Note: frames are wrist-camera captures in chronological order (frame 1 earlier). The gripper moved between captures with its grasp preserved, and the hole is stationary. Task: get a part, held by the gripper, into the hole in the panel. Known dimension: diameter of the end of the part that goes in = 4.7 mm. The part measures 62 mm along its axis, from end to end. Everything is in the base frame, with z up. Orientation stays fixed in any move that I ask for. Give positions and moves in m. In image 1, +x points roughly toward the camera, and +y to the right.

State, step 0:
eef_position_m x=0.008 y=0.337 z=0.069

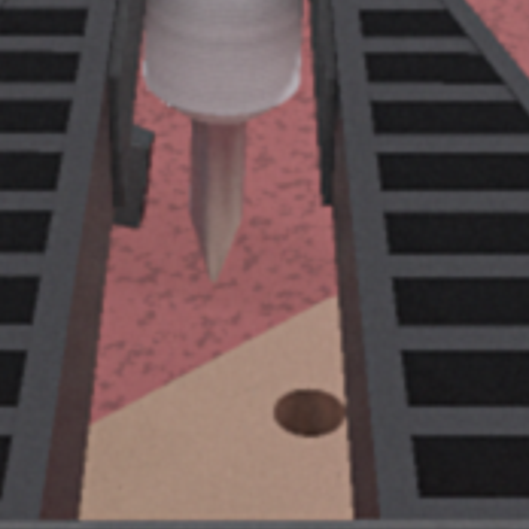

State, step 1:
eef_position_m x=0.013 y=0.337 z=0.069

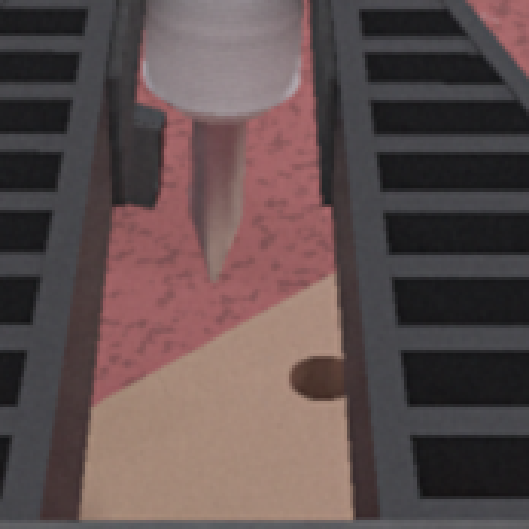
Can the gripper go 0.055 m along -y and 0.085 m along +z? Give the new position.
x=0.013 y=0.282 z=0.154

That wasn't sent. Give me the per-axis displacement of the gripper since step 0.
x=0.005 y=0.000 z=0.000

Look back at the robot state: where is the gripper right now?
x=0.013 y=0.337 z=0.069
